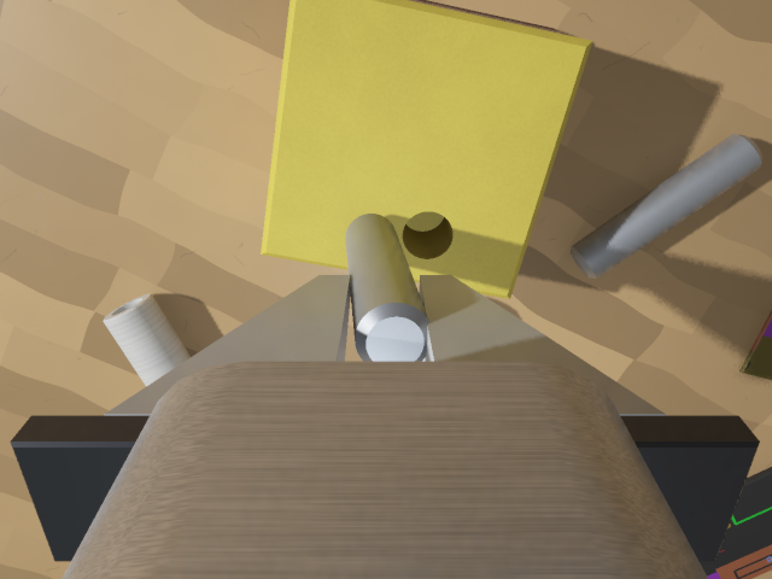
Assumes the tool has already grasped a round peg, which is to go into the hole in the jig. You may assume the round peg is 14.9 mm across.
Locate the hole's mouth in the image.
[427, 235]
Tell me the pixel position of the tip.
[370, 236]
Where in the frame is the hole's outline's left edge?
[402, 237]
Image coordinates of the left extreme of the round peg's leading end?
[352, 238]
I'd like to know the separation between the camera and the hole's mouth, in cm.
17.9 cm
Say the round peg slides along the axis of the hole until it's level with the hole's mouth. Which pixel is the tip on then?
[370, 232]
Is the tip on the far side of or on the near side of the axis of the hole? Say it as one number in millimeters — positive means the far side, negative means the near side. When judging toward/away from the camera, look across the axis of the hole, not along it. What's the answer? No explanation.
-2
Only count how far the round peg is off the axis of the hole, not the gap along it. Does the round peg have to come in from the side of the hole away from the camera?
No
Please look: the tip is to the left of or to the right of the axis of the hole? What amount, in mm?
17 mm left
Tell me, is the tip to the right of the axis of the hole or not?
no
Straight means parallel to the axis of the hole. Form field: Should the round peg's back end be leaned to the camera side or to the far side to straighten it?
The back end should be leaned 3° to the far side.
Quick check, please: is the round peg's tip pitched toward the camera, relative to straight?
No
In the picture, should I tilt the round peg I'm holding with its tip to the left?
No
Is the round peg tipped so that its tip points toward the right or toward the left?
Its tip points toward the left.
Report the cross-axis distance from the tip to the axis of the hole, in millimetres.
17
